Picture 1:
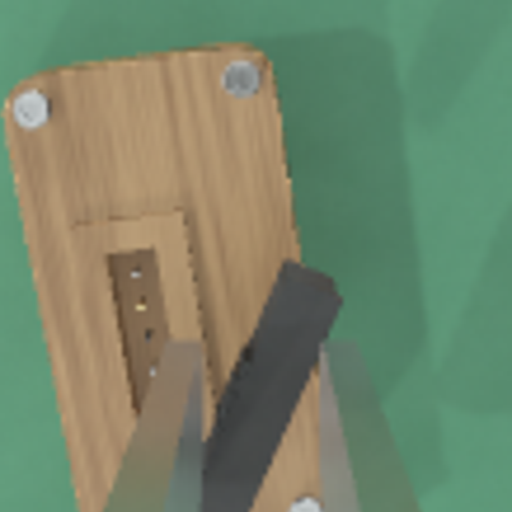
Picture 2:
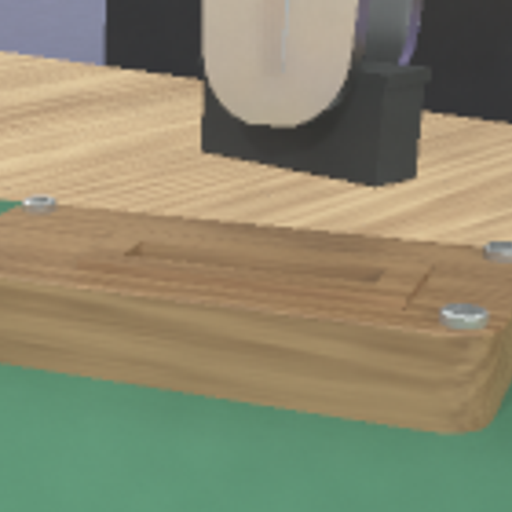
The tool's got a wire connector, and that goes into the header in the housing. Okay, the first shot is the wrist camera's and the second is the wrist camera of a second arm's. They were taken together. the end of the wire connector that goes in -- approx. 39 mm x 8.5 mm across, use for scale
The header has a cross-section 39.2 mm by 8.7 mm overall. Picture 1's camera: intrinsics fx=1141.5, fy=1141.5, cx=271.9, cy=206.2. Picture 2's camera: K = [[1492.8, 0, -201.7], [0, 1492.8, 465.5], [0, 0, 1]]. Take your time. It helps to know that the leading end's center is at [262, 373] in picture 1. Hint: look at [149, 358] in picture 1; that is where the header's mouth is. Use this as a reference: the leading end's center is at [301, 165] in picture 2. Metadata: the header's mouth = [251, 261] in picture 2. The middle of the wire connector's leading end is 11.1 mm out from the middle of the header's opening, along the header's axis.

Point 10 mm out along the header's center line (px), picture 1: [143, 379]
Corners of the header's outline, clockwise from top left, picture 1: [104, 254], [155, 247], [191, 459], [143, 465]
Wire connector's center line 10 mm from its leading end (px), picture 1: [262, 394]
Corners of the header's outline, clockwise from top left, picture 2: [121, 254], [140, 241], [388, 268], [375, 284]
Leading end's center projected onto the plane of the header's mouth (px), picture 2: [295, 231]
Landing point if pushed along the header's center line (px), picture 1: [262, 351]

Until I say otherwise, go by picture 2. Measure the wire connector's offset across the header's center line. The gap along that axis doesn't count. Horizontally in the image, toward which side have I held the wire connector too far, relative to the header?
The right.

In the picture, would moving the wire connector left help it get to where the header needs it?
Yes

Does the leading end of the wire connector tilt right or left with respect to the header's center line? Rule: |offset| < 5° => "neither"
neither

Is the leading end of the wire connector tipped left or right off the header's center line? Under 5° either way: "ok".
ok

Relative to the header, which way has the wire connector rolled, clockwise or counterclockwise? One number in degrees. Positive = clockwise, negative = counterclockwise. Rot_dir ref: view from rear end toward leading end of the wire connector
31

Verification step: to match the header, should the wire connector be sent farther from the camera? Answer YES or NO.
NO

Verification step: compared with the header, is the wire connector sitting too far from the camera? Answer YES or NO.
YES

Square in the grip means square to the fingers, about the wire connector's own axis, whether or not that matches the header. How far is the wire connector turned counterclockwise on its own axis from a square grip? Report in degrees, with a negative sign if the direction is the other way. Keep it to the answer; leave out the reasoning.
-23

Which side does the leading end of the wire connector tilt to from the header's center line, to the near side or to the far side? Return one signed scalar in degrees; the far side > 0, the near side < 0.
-1

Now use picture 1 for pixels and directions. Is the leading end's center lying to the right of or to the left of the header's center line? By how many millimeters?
19.4 mm right
